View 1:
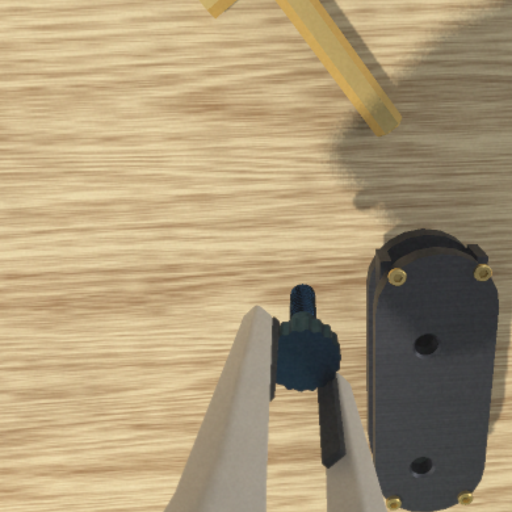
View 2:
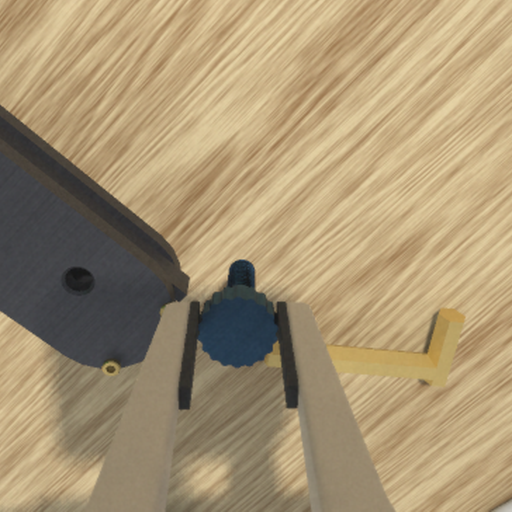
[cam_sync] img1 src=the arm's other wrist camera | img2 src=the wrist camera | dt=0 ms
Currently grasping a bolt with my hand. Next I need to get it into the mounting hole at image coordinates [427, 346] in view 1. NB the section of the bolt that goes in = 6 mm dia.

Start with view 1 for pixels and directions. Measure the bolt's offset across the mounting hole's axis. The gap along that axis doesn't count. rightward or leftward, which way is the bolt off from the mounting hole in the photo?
leftward
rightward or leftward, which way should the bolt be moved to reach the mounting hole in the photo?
rightward
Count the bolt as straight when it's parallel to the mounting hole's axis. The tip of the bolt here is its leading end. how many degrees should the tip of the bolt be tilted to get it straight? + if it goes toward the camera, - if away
-3°
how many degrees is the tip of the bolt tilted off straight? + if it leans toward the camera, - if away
+3°
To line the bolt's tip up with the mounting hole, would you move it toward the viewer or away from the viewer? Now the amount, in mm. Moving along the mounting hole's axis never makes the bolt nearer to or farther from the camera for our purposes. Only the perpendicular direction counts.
away, 30 mm
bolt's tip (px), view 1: (302, 294)
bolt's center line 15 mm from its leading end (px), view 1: (303, 331)
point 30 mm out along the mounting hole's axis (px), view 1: (460, 423)
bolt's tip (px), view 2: (242, 270)
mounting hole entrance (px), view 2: (77, 281)
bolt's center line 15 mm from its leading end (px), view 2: (239, 304)
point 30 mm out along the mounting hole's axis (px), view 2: (34, 361)
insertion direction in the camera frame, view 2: [-0.06, -0.32, 0.95]
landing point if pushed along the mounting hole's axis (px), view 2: (241, 249)
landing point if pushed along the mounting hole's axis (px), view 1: (302, 275)
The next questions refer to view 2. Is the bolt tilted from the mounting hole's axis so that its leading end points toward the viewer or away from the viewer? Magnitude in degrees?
away, 2°
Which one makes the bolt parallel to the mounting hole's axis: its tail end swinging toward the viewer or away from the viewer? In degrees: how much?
away, 2°
